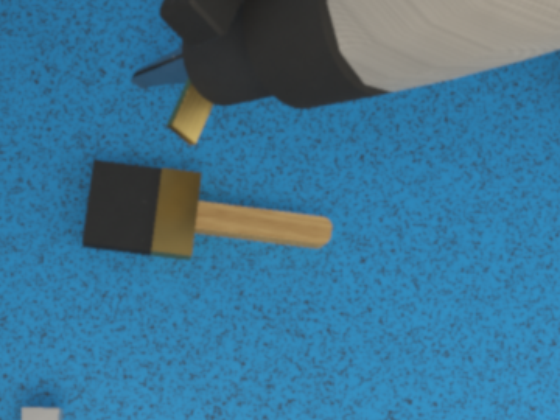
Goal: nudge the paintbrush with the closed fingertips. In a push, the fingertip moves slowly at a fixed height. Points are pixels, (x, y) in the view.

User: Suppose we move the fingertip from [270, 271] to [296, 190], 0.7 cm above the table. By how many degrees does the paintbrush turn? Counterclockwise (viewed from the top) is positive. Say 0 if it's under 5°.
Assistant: 23
